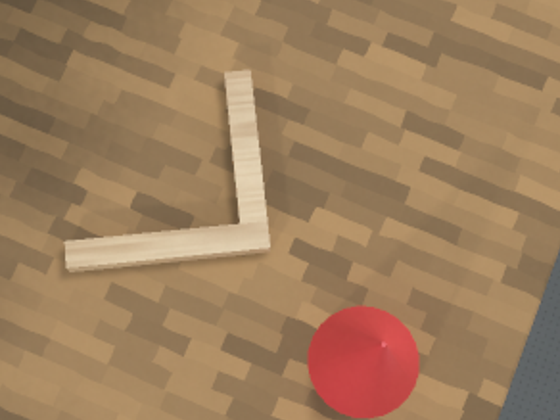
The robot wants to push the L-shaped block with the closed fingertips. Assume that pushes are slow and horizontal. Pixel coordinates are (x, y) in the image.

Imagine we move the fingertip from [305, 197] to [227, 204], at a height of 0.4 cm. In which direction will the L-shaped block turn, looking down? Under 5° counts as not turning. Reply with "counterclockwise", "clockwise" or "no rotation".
no rotation
